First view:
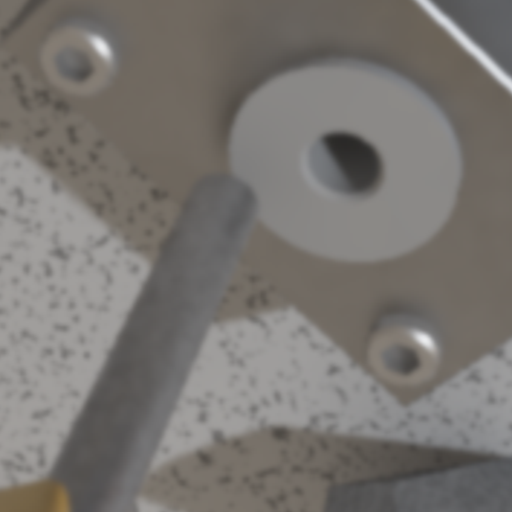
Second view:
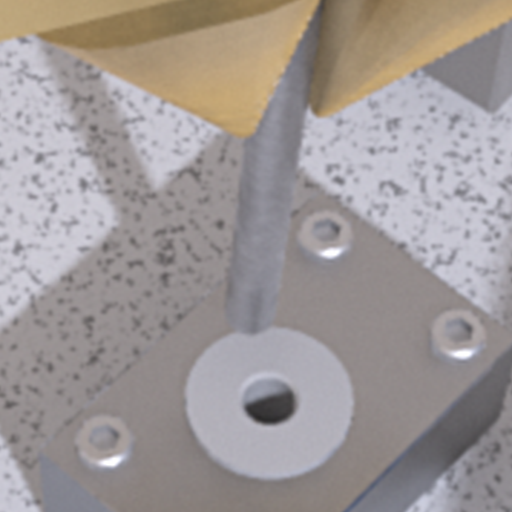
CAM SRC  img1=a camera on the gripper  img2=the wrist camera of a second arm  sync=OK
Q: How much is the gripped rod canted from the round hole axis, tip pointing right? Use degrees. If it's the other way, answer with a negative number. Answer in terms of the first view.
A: 1

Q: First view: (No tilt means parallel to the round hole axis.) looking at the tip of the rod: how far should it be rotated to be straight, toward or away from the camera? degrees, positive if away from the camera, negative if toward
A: -2°

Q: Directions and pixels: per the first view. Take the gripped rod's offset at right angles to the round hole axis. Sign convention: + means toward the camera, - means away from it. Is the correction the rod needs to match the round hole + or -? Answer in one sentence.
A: The correction is +.

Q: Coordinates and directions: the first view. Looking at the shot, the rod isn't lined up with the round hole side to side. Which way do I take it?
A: Right
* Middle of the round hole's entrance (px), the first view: (342, 166)
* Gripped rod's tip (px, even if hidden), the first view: (225, 200)
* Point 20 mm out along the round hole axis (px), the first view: (289, 322)
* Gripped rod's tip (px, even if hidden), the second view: (249, 314)
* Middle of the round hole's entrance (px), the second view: (269, 398)
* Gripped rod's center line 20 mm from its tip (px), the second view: (262, 219)
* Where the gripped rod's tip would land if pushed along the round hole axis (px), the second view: (248, 331)
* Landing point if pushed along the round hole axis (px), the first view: (236, 174)

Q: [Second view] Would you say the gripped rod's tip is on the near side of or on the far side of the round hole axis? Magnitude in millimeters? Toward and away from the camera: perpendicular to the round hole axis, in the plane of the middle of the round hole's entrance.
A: Far side, 9.0 mm

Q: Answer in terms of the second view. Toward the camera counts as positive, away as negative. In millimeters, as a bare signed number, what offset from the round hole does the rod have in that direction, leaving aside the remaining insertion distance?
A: -9.0
